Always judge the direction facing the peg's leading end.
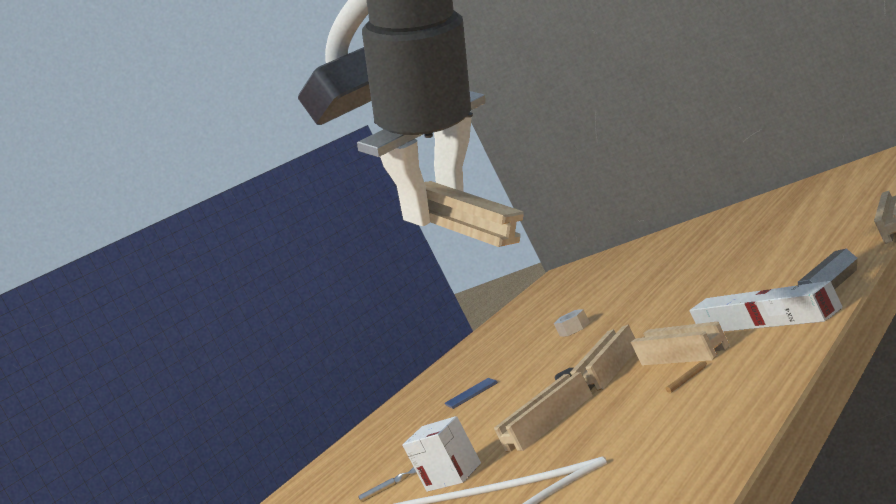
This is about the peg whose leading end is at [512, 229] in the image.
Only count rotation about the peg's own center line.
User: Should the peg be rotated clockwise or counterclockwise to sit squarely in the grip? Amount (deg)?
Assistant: counterclockwise, 17°
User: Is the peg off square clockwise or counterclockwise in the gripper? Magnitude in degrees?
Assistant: clockwise, 17°
